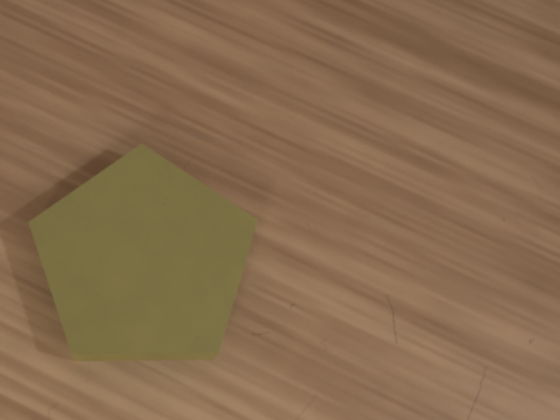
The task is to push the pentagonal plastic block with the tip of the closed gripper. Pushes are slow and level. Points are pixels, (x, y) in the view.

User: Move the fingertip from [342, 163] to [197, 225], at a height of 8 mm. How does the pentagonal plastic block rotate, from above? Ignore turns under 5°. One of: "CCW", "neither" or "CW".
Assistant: neither
